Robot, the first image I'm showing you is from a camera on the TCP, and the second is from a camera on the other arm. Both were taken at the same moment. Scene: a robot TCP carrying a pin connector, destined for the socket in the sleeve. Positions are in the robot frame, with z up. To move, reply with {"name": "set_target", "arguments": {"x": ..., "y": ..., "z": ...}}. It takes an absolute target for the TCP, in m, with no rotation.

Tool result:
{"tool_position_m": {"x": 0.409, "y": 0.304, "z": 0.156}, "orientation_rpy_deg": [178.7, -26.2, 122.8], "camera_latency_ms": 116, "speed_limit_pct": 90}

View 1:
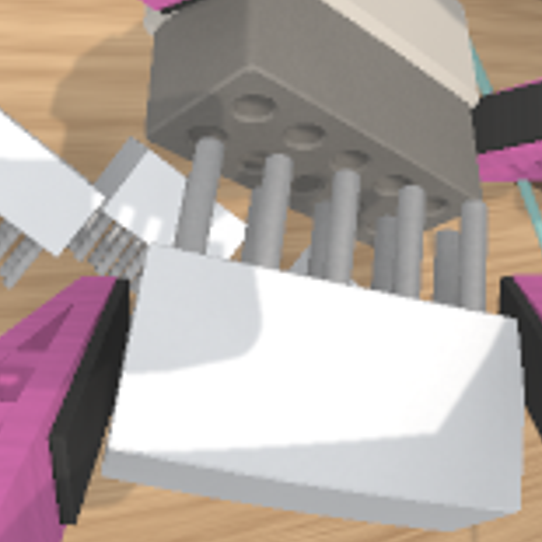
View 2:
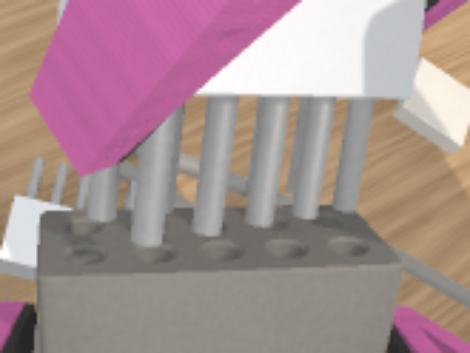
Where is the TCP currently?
{"x": 0.409, "y": 0.304, "z": 0.156}
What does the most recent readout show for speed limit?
90%
